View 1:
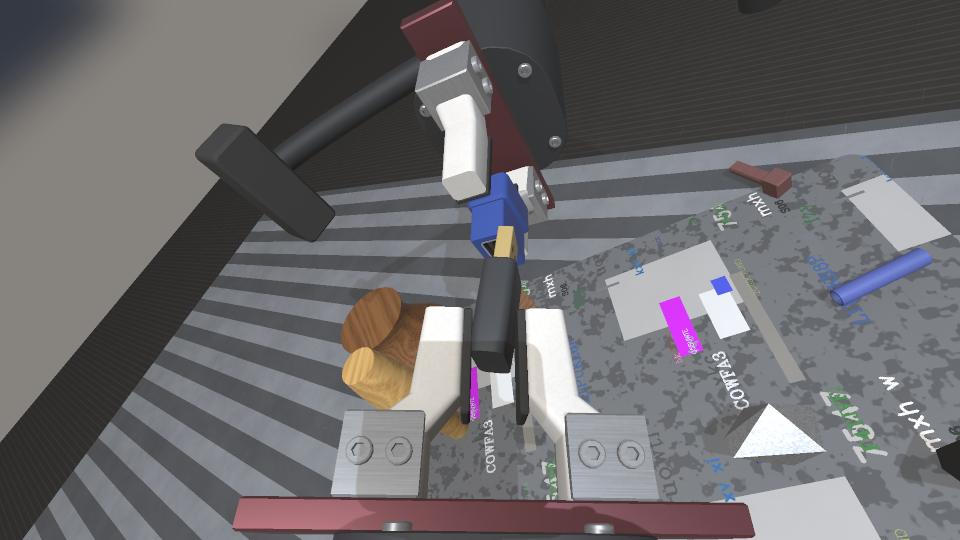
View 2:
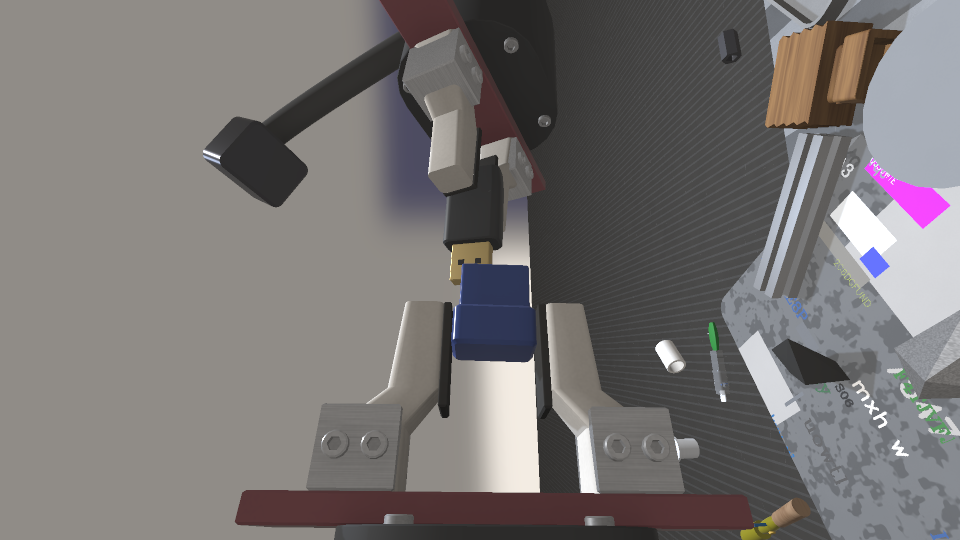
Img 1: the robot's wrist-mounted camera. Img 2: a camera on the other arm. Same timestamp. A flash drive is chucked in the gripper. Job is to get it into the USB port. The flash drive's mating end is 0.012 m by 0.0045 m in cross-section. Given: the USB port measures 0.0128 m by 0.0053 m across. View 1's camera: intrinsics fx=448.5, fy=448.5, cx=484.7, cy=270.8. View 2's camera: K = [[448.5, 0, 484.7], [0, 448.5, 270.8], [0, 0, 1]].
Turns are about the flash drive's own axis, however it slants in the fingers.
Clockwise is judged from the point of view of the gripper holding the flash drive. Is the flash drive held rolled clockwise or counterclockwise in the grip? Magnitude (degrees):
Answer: 10.9° counterclockwise
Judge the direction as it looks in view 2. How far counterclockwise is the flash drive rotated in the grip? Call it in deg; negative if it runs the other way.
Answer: -10.9
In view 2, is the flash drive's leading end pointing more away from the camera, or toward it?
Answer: toward
